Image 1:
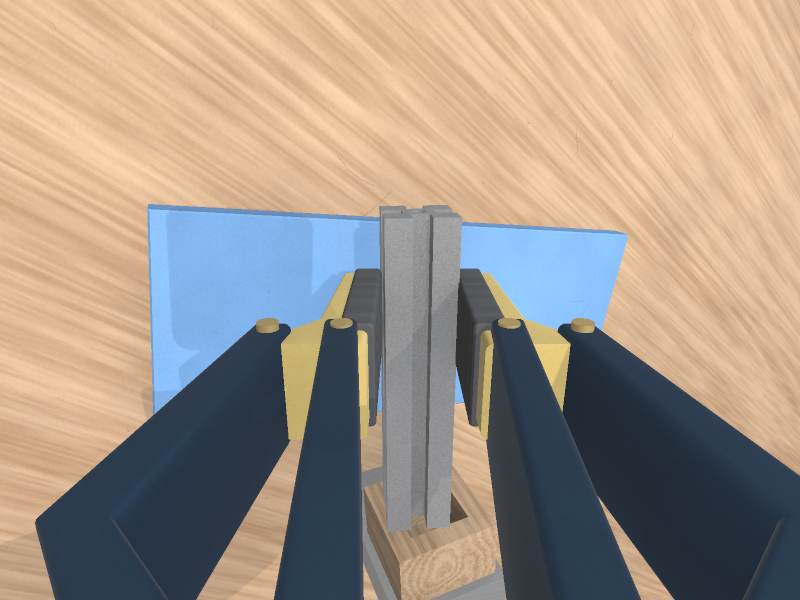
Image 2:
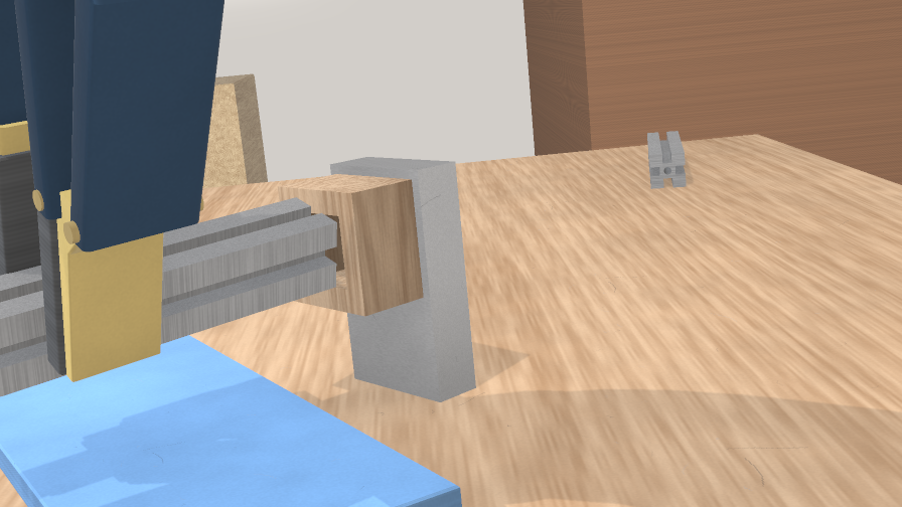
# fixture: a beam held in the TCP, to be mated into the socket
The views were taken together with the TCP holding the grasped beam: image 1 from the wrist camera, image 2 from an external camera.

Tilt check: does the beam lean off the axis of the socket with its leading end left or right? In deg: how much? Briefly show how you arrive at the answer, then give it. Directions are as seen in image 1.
Leading end at [414, 507]
50 mm back along its center line: [416, 374]
If it were straight, that would be at [409, 380]
The difference has a component of 7.2 px right
At about 3.31 px/mm, that's 7.2 / 3.31 = 2.2 mm
Its rear end leans asin(2.2 / 50) = 3° that way, so its leading end points left
Answer: 3° left
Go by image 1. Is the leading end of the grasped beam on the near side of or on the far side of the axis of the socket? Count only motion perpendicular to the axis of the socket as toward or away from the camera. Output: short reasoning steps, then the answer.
Image 1: leading end at [414, 507], socket at [426, 505]
Image 2: leading end at [316, 241], socket at [320, 249]
Let g be the gap along the axis, d the offset away from image 1's camera, and s the offset to the right in image 1
s ≈ -4.2 mm
In image 1 it looks -0.5 mm out along the axis: 0.71 g + 0.71 d + 0.01 s = -0.5
In image 2 it looks -2.4 mm across the axis (down is positive): 0.8 d - 0.6 s = -2.4
Solving: g = 5.5 mm, d = -6.1 mm
Answer: Near side
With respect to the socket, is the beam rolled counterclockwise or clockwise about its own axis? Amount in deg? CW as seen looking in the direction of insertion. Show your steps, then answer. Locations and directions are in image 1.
Across its leading end, its midline runs from [385, 509] to [443, 504]
Matched to the socket, that would run from [387, 515] to [441, 499]
So it's rolled about 16° clockwise
Answer: 16° clockwise
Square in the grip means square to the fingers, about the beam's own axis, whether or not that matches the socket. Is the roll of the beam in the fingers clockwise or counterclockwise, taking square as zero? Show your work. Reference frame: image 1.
Across its leading end, its midline runs from [385, 509] to [443, 504]
Square in the fingers, that would run from [385, 507] to [444, 507]
So it's rolled about 6° counterclockwise
Answer: Counterclockwise
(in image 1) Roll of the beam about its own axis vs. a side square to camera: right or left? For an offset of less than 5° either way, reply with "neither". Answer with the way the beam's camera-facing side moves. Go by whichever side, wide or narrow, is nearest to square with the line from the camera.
Right
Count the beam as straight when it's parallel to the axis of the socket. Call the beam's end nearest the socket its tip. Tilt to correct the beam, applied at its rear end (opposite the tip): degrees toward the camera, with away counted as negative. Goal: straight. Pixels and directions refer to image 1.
4°
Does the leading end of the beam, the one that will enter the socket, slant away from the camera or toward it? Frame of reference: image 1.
toward
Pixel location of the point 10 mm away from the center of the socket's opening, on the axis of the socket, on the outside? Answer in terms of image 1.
[426, 483]
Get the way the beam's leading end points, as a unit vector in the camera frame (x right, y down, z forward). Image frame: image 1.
[0.00, 0.94, 0.33]
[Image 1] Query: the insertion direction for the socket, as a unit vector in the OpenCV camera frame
[0.04, 0.92, 0.40]
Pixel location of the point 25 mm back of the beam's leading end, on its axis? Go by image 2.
[238, 264]
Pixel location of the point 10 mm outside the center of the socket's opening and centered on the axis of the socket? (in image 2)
[292, 257]
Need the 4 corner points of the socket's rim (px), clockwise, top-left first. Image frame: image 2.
[294, 211], [338, 216], [347, 289], [302, 281]
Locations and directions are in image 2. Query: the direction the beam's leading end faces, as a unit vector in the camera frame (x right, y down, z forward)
[0.76, -0.25, 0.60]
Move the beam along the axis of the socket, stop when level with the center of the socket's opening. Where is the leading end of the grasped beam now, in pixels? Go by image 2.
[331, 237]
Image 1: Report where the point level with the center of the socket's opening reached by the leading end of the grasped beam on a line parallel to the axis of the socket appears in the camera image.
[415, 519]
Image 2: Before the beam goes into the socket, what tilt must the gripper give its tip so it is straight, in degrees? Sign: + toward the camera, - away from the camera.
-4°
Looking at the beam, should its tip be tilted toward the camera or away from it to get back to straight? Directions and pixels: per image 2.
away
